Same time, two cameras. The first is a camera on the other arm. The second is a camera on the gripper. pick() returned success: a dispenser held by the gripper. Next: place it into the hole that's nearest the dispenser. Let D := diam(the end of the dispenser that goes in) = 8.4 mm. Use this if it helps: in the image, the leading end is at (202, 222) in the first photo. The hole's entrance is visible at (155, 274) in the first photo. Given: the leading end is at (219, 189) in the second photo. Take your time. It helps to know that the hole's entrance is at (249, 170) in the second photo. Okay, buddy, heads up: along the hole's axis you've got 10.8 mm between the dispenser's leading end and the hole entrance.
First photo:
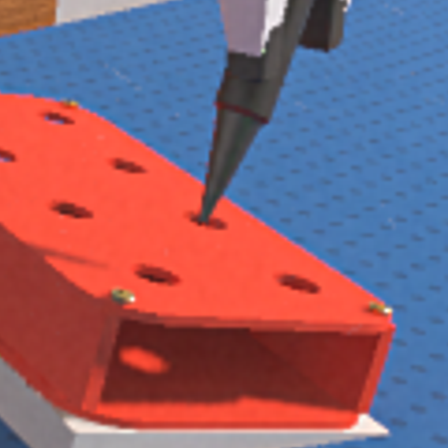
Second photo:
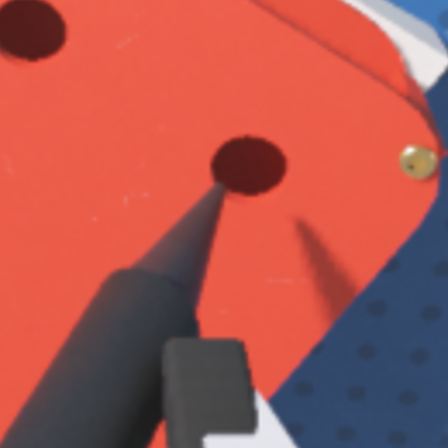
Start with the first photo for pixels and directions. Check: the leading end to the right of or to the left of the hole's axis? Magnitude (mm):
5.5 mm right
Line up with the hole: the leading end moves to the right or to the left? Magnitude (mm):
5.5 mm left
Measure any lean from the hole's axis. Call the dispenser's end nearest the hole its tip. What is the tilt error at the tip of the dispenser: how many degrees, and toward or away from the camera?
20° toward the camera
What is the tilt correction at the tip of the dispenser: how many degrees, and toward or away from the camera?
20° away from the camera
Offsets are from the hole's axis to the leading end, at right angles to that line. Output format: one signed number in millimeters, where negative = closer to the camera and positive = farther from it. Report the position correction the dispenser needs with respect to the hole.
-2.1
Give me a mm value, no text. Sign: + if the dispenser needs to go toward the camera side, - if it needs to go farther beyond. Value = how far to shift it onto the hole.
2.1
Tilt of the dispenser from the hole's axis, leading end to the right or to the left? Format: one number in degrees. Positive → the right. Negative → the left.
-4
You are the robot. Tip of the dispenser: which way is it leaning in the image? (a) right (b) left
b
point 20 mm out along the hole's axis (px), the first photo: (184, 166)
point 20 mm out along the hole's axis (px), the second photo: (259, 283)
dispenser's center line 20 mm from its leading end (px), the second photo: (150, 313)
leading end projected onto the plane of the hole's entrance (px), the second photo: (217, 136)
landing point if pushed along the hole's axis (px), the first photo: (186, 279)
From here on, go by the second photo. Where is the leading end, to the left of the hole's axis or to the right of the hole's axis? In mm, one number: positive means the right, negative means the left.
-3.6
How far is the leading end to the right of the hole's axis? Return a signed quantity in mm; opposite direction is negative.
-3.6
